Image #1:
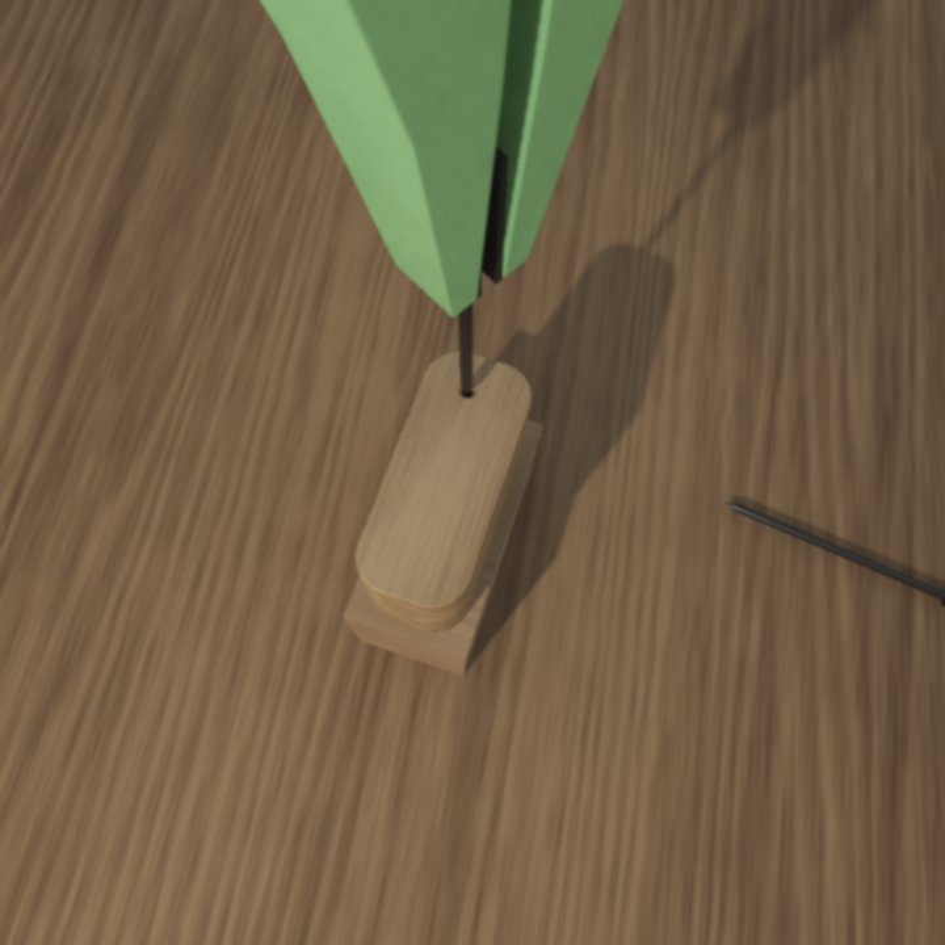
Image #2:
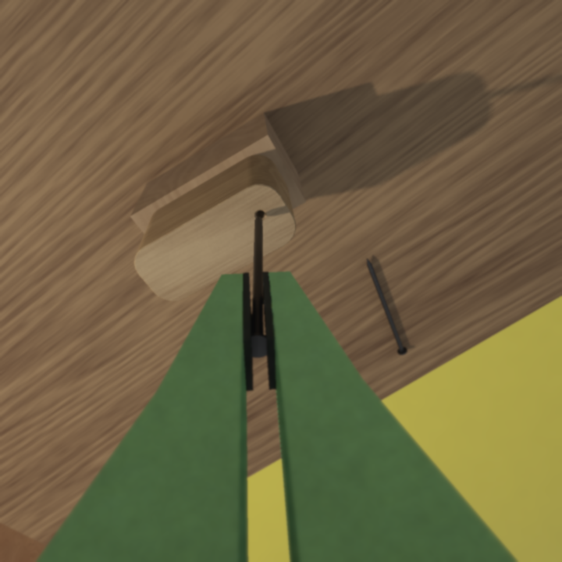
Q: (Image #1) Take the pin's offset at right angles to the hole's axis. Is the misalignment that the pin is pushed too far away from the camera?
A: No
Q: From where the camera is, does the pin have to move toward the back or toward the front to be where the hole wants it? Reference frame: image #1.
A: back
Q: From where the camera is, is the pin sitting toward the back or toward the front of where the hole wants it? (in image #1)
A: front
